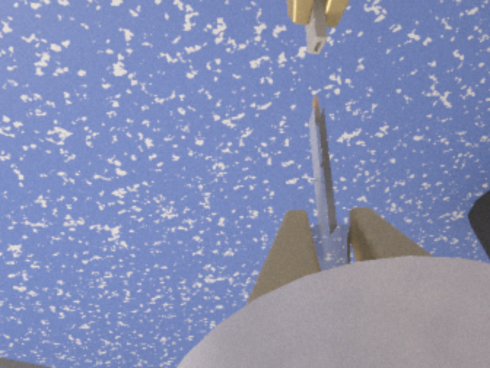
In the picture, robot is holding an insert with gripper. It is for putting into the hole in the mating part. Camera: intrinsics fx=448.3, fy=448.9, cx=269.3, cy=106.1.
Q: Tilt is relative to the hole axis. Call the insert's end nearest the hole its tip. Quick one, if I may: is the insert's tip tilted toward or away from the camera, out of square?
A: Away
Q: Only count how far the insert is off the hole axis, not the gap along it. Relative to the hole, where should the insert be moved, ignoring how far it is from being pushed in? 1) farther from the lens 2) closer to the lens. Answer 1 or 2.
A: 2
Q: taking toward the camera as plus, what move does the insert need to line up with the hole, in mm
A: +15.7 mm
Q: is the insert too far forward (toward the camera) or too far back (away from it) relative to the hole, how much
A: too far back, 15.7 mm
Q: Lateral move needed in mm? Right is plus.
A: 3.3 mm
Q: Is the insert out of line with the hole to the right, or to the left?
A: left
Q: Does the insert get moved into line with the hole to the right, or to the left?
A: right
